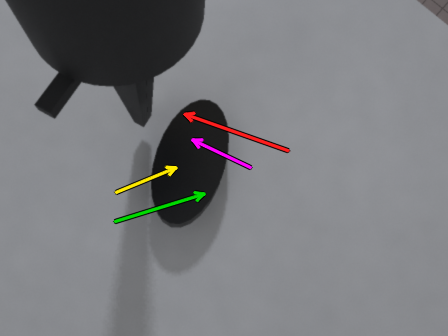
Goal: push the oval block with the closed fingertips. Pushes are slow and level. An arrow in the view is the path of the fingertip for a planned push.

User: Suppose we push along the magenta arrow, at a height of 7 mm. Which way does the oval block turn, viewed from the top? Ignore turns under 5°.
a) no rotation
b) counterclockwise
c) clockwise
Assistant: b
